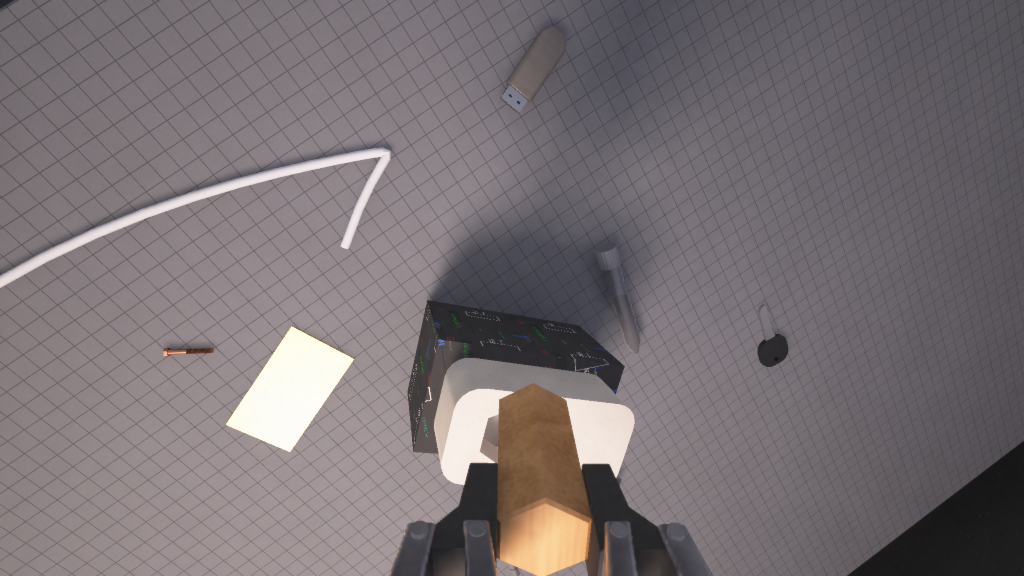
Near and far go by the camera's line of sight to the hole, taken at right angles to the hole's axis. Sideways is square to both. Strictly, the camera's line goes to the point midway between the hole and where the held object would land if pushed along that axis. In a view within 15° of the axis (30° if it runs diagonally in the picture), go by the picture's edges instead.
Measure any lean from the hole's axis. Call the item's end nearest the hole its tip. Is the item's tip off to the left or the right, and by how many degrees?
The right, 14.5°
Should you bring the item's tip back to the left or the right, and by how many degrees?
The left, 14.5°
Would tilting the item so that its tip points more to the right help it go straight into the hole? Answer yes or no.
no
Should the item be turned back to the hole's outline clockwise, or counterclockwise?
clockwise
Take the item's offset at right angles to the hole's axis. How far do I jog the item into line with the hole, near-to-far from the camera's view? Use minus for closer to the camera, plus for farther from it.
+28.0 mm
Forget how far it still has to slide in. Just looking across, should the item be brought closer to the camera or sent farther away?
farther away
